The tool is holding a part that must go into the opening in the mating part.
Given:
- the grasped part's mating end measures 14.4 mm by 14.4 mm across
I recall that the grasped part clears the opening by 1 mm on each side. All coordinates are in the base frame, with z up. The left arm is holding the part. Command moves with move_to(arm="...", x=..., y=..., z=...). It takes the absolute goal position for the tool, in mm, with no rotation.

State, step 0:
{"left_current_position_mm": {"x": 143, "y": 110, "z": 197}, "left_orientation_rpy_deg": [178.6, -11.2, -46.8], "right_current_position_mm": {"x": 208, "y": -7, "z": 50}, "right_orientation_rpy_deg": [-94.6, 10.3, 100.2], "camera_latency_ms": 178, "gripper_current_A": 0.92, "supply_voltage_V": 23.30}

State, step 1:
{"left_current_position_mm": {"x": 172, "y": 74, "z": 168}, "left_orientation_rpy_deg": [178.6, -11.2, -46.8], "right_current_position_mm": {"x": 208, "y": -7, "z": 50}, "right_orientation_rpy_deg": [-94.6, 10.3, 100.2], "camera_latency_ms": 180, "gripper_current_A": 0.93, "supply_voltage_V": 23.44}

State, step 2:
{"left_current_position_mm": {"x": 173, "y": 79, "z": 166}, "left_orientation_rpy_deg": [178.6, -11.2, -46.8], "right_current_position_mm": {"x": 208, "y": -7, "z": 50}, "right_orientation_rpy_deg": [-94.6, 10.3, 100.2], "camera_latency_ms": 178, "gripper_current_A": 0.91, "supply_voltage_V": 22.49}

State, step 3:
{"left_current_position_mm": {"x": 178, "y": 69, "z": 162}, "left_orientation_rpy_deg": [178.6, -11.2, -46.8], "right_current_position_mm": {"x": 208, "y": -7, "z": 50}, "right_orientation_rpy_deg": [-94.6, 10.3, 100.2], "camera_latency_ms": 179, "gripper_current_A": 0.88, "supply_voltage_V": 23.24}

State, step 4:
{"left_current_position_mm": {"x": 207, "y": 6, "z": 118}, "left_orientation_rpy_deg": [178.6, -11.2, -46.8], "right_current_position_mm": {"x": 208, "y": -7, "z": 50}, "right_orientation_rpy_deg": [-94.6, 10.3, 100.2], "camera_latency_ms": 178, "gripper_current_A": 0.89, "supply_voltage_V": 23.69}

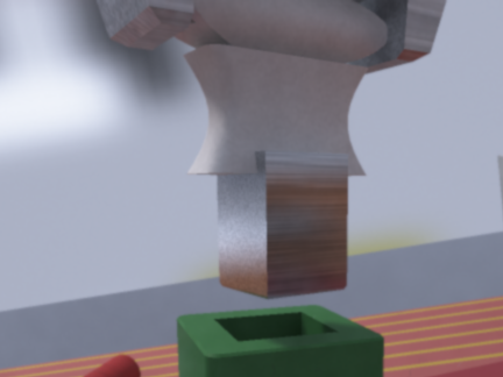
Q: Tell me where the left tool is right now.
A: {"x": 207, "y": 6, "z": 118}
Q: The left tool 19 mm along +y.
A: move_to(arm="left", x=207, y=25, z=118)
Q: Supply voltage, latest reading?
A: 23.69 V
